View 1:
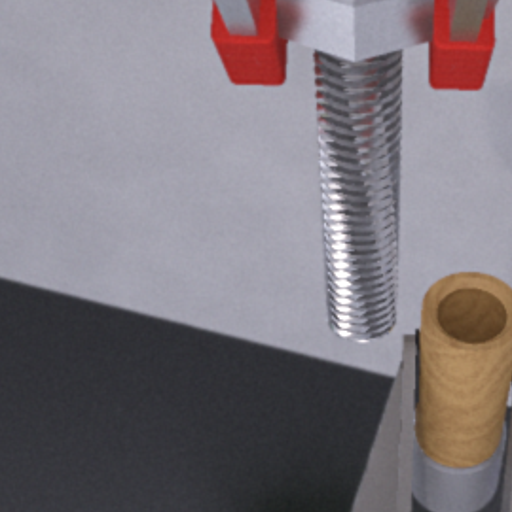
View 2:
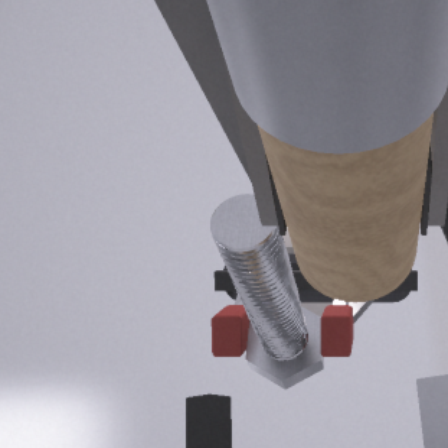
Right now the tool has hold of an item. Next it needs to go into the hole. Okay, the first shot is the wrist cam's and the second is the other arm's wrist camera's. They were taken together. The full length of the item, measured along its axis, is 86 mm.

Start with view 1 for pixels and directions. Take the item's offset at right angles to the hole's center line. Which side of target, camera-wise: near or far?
Near.

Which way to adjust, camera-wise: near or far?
Far.

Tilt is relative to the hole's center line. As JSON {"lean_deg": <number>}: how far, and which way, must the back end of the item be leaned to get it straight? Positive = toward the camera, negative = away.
{"lean_deg": 4}

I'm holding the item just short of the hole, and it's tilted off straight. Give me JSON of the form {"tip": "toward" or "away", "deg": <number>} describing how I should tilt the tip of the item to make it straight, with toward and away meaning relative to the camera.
{"tip": "away", "deg": 4}

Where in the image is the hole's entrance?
[472, 309]

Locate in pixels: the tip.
[362, 317]

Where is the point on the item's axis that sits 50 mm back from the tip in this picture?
[359, 136]

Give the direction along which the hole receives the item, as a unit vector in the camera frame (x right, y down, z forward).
[-0.07, 0.73, 0.68]

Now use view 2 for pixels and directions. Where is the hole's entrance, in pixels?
[356, 245]

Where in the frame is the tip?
[243, 220]

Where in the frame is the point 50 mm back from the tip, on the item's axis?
[274, 308]

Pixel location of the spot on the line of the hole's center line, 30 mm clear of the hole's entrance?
[360, 297]

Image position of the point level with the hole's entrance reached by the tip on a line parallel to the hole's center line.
[233, 196]

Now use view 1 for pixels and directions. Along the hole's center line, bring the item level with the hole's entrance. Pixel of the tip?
[362, 347]
